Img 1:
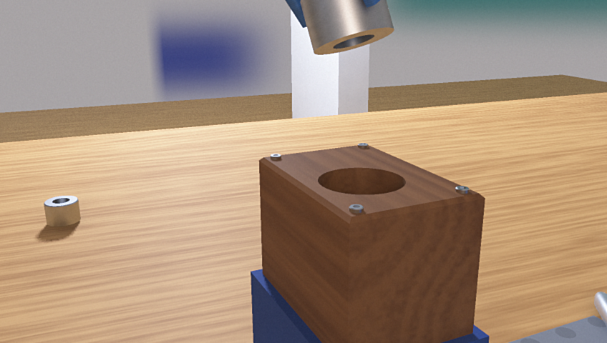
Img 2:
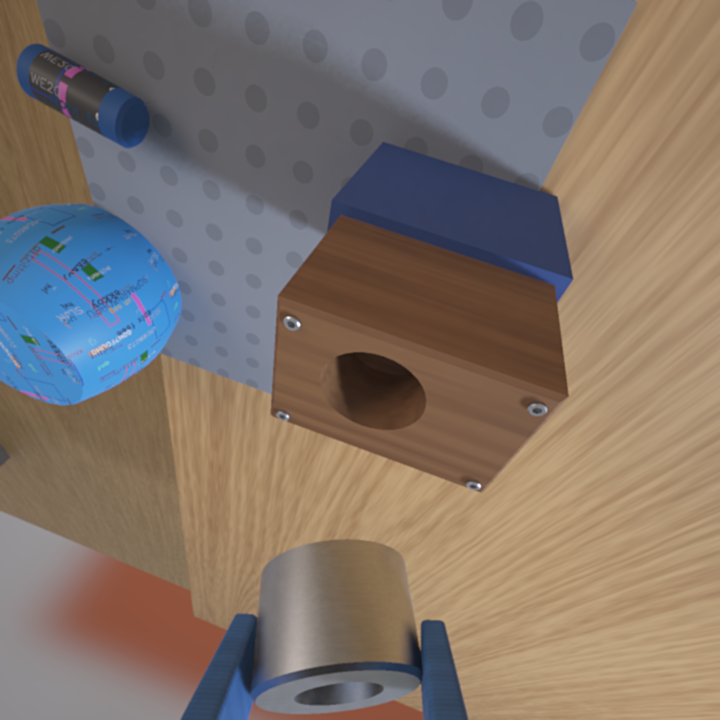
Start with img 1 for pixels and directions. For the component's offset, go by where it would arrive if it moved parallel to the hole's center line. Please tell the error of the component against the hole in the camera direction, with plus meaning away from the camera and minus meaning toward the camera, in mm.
+3.9 mm
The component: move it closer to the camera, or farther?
Closer
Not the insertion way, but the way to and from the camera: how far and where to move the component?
3.9 mm closer to the camera
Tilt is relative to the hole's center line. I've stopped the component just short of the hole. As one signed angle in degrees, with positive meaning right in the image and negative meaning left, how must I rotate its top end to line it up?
16.0°
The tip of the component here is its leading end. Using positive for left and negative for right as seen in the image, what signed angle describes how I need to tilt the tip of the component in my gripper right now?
16.0°
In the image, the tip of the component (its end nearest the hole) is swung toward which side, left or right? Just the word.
right
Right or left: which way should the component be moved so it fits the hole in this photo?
right
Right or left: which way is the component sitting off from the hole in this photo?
left
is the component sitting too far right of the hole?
no
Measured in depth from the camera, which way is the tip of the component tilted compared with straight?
Toward the camera
